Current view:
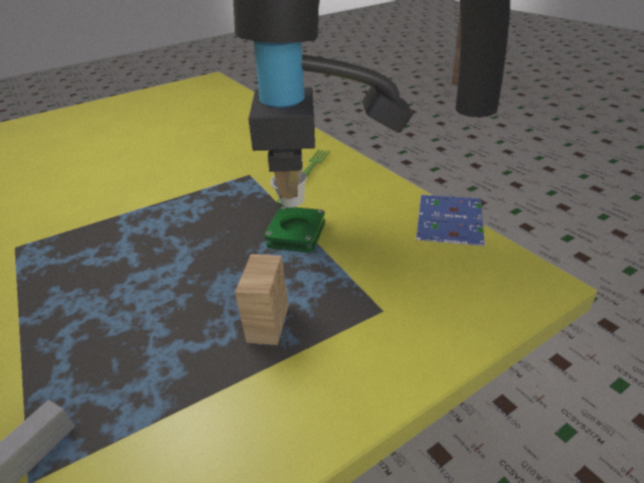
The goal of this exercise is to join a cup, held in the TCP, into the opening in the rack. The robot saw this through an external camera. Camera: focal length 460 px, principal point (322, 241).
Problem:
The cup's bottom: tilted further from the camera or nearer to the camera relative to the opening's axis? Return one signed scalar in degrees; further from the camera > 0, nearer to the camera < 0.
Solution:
0
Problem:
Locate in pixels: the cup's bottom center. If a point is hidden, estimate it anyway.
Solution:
(293, 200)
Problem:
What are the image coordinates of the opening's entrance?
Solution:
(294, 222)
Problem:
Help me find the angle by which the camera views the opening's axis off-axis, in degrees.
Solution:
56 degrees
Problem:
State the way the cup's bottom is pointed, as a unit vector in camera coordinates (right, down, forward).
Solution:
[0.14, 0.78, 0.61]
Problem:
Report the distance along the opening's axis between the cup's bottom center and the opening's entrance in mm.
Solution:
29 mm
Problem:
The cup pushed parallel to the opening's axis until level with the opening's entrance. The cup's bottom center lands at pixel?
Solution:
(295, 222)
